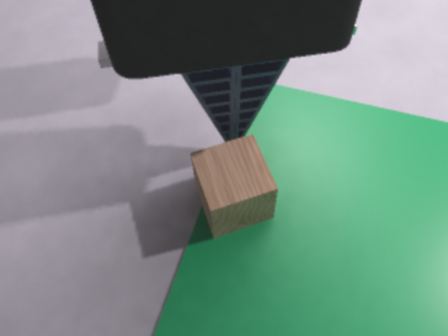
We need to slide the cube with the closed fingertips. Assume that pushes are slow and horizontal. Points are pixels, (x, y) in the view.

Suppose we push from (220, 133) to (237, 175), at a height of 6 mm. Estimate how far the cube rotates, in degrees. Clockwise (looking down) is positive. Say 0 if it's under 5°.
9
